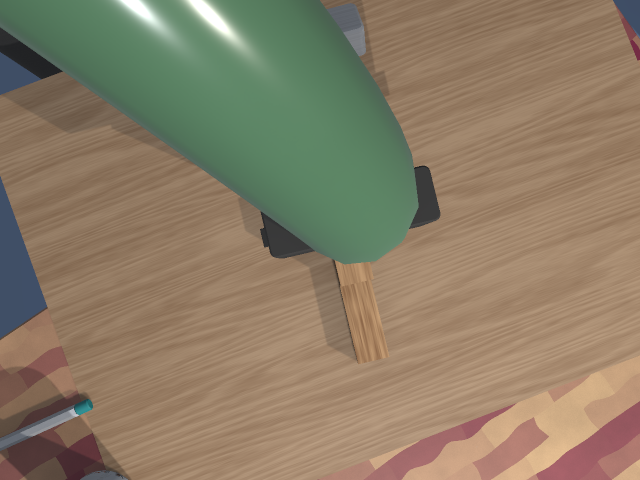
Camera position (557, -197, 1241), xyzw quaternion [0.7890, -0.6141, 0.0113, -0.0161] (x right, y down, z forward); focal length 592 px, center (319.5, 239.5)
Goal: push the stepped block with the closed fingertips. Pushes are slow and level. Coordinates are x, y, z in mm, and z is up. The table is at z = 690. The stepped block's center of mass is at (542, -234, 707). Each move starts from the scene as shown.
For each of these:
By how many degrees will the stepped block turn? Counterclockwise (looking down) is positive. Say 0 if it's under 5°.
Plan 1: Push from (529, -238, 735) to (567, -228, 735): 0
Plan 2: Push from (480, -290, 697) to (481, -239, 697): -18
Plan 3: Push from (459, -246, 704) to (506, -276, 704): 21
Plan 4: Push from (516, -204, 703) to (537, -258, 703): 45
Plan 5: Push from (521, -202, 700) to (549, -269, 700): 52
